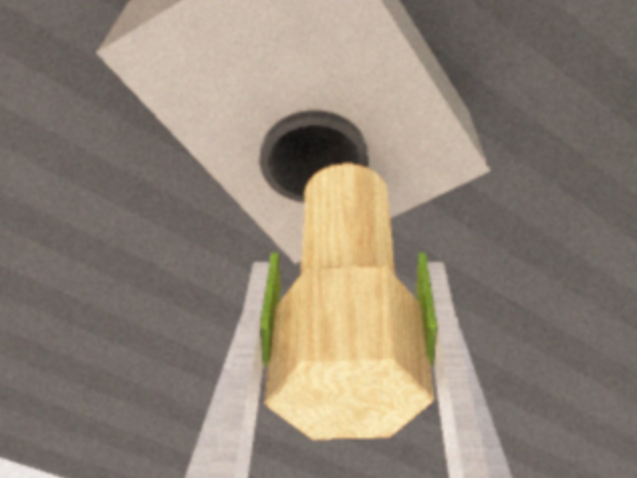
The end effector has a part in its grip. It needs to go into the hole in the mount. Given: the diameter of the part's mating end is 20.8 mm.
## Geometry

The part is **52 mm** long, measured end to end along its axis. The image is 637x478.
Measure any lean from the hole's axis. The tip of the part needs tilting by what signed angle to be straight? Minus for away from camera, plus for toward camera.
-5.1°
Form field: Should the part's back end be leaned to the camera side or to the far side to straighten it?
The back end should be leaned 5.1° to the camera side.
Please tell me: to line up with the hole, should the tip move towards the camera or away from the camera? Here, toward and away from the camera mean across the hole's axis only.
Towards
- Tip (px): [346, 194]
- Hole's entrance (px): [314, 162]
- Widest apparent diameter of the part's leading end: 81 px
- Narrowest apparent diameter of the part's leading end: 57 px
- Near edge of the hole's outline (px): [312, 125]
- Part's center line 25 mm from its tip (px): [347, 278]
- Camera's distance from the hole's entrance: 16.1 cm
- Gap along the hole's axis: 2.6 mm
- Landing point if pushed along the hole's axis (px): [346, 187]
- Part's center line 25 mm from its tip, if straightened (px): [351, 271]
